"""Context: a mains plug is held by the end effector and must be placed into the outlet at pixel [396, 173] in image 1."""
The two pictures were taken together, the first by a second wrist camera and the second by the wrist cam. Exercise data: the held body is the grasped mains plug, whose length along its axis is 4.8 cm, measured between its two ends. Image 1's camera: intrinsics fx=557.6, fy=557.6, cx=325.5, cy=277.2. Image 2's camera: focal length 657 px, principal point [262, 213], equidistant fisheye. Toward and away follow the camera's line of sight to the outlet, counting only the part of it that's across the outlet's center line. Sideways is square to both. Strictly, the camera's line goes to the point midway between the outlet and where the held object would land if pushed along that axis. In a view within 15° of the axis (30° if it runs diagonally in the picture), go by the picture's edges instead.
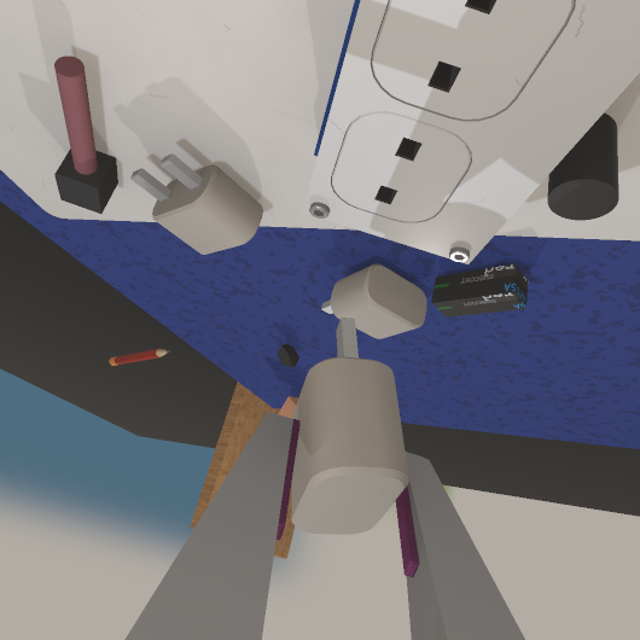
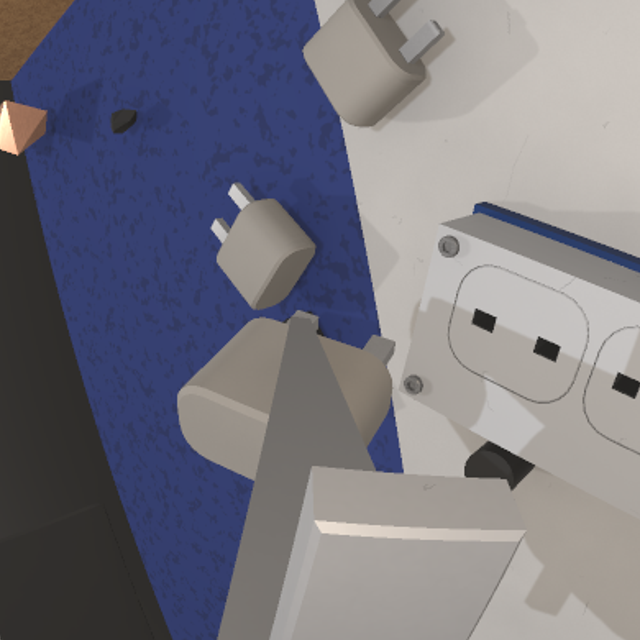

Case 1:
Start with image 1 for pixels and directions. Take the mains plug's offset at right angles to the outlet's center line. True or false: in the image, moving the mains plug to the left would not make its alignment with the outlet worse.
False
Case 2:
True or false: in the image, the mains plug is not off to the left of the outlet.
False
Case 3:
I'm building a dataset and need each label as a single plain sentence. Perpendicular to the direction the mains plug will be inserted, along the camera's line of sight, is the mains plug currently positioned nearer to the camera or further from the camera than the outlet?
It is positioned further from the camera.
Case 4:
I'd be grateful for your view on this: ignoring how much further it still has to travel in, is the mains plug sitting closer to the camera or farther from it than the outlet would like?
farther
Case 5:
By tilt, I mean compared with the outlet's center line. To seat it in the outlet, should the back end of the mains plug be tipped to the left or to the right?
left
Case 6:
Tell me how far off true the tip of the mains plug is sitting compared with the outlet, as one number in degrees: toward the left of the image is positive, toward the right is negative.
14.7°
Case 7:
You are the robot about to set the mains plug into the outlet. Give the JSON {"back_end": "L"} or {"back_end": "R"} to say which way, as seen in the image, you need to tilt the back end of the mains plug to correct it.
{"back_end": "L"}
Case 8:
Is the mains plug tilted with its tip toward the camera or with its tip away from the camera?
It's tilted 14.7° with its tip away from the camera.
